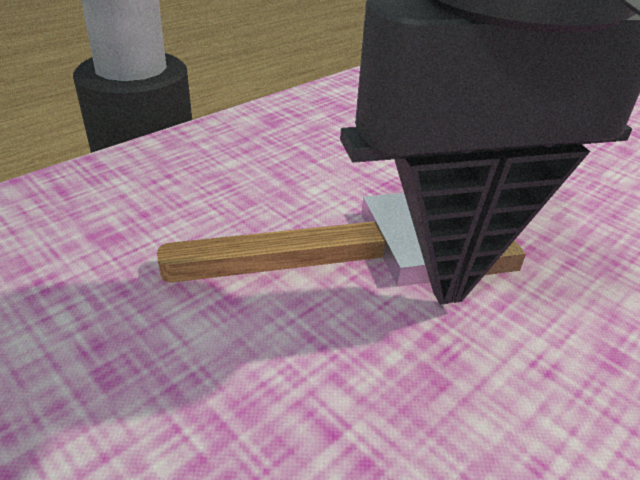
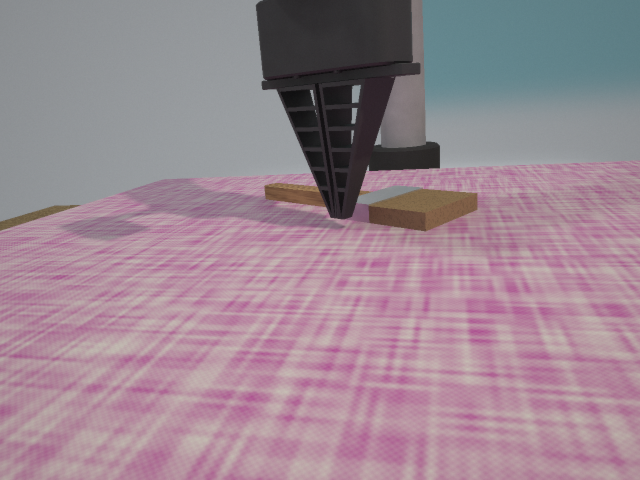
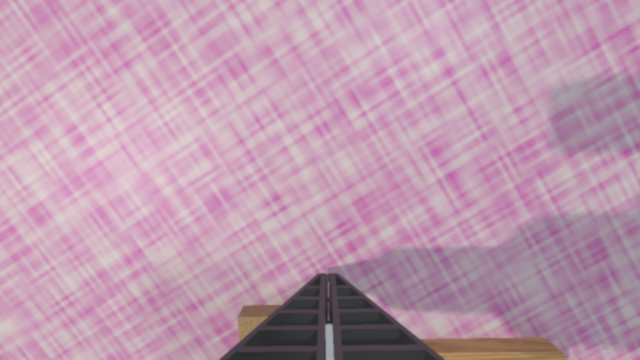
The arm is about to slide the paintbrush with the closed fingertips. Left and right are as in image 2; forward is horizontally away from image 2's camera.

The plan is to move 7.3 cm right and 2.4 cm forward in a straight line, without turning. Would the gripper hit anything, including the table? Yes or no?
Yes
